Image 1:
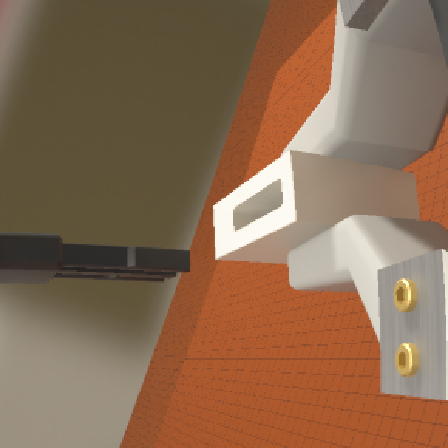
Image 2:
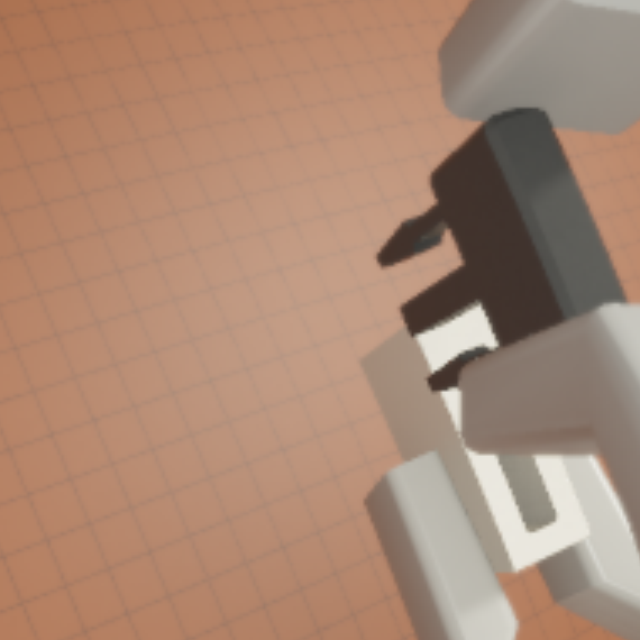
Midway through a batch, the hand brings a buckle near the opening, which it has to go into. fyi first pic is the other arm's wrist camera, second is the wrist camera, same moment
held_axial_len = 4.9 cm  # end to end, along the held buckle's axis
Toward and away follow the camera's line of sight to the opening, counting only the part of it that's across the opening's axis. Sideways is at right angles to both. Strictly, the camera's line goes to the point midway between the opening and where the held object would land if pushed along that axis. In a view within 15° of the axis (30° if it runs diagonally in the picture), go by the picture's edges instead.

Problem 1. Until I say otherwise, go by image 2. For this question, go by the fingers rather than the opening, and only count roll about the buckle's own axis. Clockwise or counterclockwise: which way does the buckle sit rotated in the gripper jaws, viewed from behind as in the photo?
Counterclockwise

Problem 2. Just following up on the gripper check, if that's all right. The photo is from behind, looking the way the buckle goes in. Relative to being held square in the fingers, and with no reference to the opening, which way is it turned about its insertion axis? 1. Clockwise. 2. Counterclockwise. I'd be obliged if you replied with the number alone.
2

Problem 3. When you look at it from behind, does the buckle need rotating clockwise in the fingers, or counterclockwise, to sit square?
clockwise

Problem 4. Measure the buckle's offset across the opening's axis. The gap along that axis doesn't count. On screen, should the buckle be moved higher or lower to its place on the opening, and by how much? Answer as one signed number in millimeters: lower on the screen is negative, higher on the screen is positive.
-23.7 mm

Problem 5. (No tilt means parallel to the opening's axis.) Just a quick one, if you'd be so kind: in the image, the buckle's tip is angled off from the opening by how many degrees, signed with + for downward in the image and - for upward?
-2°

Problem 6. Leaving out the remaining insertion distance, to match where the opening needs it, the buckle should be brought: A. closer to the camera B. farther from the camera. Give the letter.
B
